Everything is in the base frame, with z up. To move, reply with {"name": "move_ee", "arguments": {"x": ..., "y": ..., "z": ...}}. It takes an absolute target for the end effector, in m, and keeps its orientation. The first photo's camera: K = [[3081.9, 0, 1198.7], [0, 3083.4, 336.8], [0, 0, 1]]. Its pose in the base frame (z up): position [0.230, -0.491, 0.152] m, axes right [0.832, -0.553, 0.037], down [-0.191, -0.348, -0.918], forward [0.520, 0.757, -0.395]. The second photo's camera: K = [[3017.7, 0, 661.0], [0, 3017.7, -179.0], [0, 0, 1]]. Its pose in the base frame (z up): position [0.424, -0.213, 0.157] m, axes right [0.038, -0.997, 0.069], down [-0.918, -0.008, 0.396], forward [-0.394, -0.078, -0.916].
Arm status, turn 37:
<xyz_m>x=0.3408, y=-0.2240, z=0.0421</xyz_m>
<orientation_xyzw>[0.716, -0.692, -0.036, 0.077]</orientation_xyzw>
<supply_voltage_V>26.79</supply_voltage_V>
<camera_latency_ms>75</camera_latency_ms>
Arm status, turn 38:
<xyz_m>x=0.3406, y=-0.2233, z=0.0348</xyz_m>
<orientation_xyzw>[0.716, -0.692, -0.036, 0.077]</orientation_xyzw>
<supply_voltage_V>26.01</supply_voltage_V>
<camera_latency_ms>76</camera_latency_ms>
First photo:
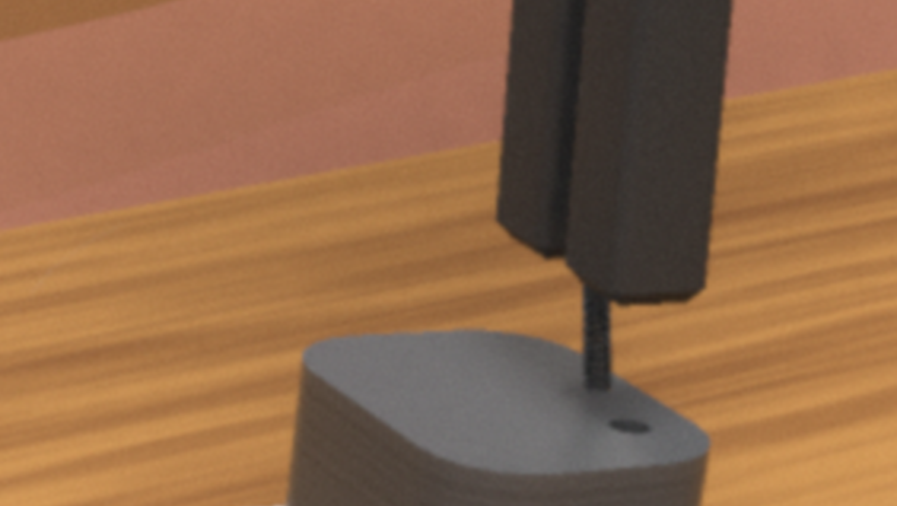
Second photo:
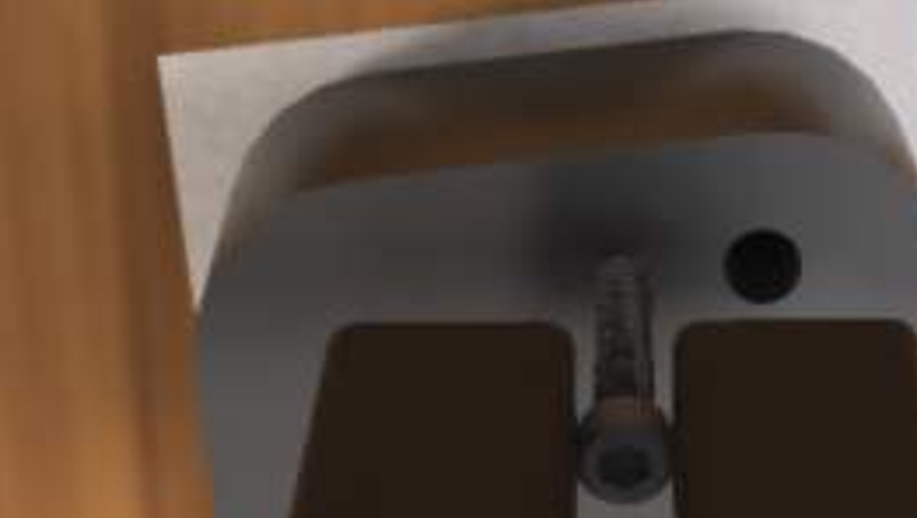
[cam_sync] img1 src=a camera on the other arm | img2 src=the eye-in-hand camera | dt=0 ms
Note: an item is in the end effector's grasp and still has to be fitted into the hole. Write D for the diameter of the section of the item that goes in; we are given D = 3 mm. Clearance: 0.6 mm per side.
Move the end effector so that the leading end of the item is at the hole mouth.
{"name": "move_ee", "arguments": {"x": 0.3407, "y": -0.2307, "z": 0.0336}}
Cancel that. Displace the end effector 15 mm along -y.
{"name": "move_ee", "arguments": {"x": 0.3406, "y": -0.2383, "z": 0.0348}}
